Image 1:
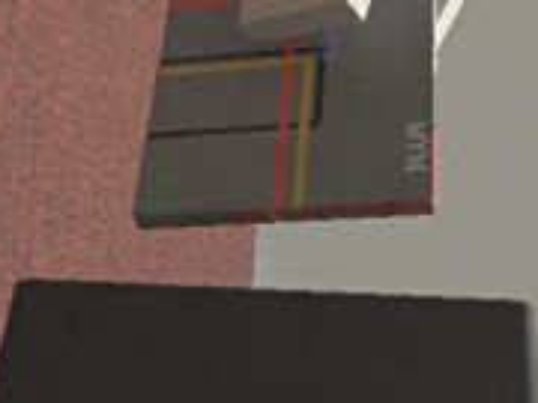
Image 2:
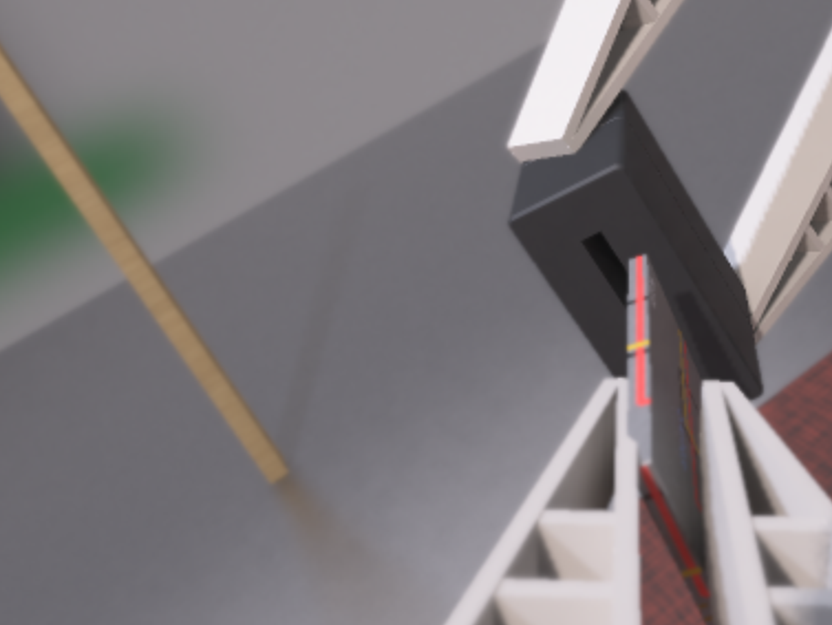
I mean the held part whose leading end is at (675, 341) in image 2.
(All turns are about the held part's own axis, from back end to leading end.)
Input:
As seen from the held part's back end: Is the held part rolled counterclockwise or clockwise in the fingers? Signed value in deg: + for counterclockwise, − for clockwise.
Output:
22
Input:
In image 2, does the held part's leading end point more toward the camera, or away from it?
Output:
away
